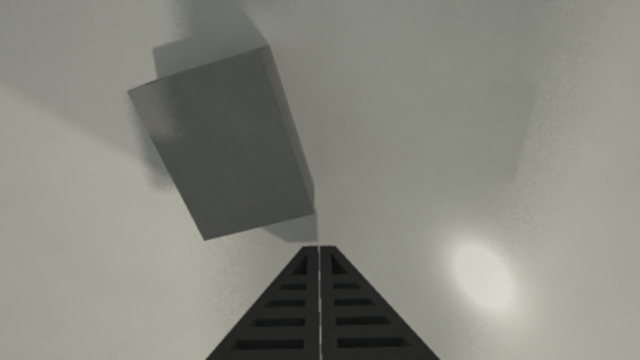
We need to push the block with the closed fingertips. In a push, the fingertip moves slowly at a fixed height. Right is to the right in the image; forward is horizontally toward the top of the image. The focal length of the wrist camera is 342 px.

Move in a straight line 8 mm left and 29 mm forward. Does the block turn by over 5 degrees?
Yes.
